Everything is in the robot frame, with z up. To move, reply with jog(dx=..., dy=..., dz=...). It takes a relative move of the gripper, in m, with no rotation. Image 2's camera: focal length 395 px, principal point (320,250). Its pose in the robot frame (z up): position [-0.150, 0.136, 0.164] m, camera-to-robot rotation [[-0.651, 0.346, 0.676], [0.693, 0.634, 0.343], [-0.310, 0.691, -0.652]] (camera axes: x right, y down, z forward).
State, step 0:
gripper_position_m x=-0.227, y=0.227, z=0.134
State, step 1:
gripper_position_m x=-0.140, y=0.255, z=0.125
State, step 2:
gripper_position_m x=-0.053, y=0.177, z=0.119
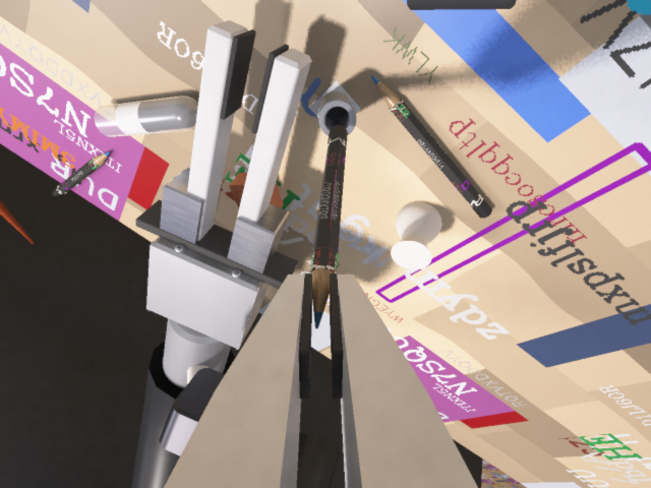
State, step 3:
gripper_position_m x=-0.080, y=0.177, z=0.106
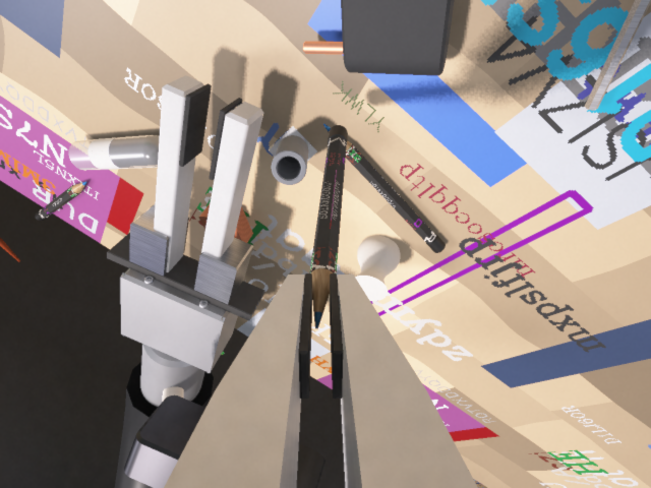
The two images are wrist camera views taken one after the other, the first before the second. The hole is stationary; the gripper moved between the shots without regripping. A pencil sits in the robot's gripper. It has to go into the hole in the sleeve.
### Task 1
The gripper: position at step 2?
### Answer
x=-0.053, y=0.177, z=0.119
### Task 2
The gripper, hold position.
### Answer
jog(dx=0.000, dy=0.000, dz=0.000)
